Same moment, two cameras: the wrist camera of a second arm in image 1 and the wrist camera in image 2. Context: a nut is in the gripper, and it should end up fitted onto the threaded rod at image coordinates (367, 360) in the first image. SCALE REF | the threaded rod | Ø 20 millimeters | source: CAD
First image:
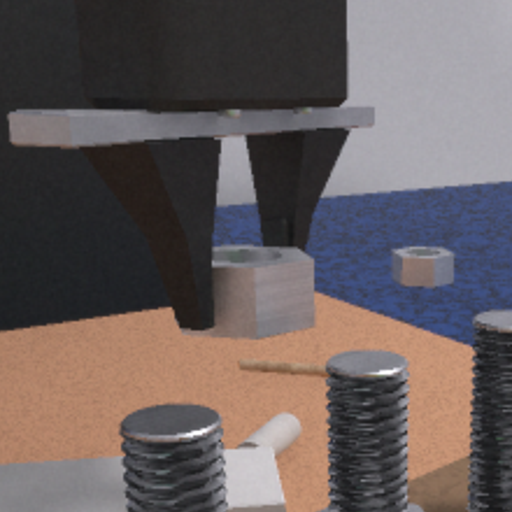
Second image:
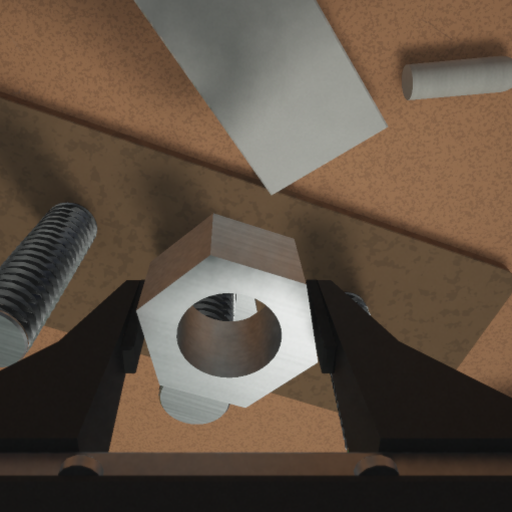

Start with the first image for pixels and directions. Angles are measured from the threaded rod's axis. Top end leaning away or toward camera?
away

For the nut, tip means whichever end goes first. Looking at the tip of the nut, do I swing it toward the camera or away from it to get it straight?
Away

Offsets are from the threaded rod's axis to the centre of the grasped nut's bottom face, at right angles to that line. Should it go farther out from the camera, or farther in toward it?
Farther in toward the camera, 26.3 mm.

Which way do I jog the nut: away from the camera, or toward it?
toward
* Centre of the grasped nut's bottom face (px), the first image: [244, 323]
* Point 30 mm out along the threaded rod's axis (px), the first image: [367, 231]
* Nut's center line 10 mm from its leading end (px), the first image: [242, 283]
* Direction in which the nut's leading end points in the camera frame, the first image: [-0.02, 0.95, 0.30]
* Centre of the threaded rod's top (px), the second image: [194, 399]
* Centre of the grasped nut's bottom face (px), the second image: [229, 284]
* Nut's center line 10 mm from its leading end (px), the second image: [229, 313]
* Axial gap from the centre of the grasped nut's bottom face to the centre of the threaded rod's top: 2.3 mm
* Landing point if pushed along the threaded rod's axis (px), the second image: [229, 278]
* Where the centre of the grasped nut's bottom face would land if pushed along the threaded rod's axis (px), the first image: [244, 332]

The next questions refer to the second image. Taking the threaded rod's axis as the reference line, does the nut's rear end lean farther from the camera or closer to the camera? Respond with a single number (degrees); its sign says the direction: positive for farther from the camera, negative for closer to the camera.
-1

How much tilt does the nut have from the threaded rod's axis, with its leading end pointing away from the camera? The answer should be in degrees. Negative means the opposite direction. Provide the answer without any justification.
1
